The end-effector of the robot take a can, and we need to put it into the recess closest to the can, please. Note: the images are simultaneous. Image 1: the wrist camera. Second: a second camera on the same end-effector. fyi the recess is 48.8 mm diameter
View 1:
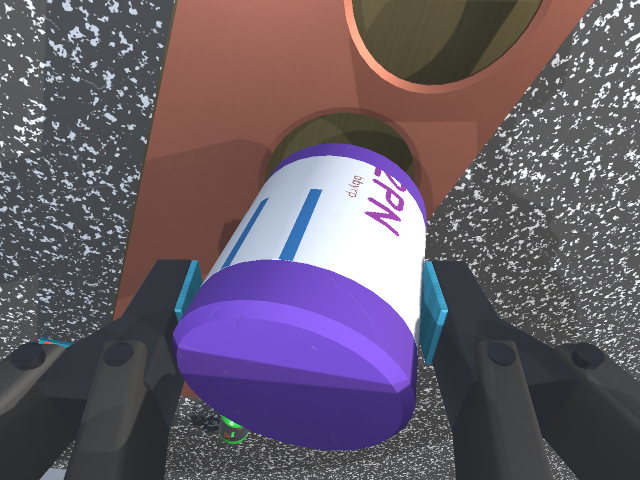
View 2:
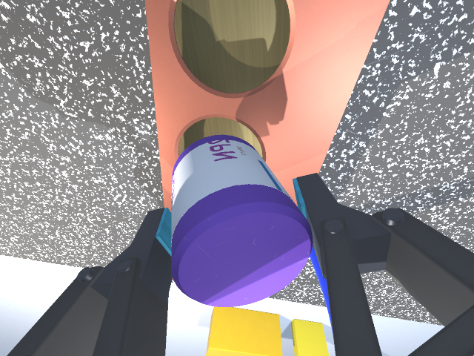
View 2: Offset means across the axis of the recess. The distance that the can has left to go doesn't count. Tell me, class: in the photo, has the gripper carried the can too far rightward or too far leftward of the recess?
It has carried it too far rightward.
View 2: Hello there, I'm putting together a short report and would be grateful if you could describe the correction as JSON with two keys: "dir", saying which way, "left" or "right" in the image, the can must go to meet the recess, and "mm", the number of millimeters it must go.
{"dir": "left", "mm": 1.5}
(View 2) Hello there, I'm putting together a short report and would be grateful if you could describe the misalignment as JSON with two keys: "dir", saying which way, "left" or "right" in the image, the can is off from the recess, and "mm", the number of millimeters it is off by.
{"dir": "right", "mm": 1.5}
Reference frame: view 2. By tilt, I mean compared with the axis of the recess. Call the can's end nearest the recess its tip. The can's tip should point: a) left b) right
b
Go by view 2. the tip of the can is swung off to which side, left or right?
left
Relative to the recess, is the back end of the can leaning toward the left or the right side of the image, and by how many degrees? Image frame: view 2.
Toward the right side, 15 degrees
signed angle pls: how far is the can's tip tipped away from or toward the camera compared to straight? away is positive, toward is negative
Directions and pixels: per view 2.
+9°
